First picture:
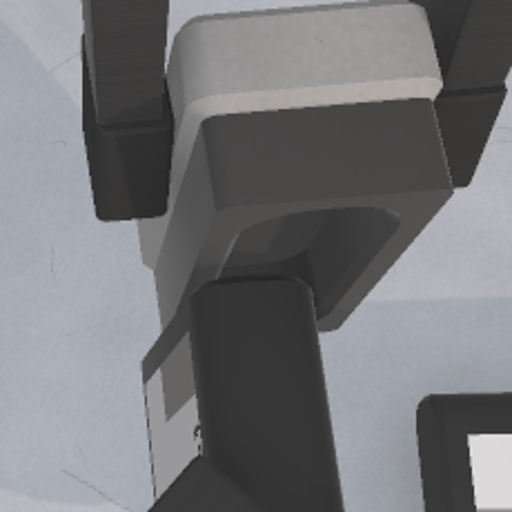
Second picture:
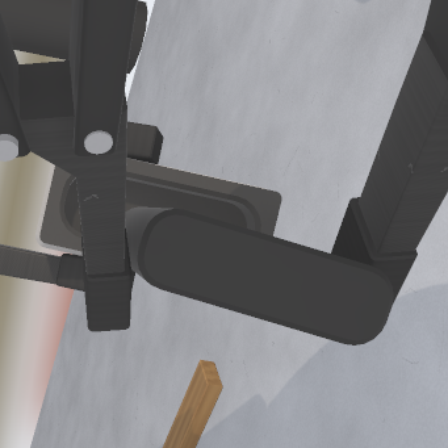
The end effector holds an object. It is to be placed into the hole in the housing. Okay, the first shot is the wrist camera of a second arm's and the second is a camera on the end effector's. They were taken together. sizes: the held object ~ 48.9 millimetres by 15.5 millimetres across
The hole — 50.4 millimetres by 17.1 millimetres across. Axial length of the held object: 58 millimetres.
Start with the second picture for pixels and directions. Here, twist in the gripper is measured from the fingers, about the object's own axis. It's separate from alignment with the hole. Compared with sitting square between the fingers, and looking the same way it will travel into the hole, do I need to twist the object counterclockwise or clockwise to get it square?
counterclockwise
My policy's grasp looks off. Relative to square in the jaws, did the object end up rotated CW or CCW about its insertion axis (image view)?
CW
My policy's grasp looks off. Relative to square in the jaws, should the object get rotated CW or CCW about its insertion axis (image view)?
CCW
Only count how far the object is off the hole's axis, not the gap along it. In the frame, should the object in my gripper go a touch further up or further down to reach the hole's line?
up
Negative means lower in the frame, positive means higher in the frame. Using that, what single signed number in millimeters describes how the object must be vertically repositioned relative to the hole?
+10.1 mm
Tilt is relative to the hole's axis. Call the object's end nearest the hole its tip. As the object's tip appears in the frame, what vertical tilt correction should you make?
Tip tilted down
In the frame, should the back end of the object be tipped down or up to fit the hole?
up
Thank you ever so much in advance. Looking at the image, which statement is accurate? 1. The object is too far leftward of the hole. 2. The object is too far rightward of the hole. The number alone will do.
2
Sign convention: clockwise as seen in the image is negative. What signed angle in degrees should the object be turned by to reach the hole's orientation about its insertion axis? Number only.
4
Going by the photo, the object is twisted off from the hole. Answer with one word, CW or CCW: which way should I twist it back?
CCW
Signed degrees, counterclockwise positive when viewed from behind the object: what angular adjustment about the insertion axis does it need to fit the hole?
+4
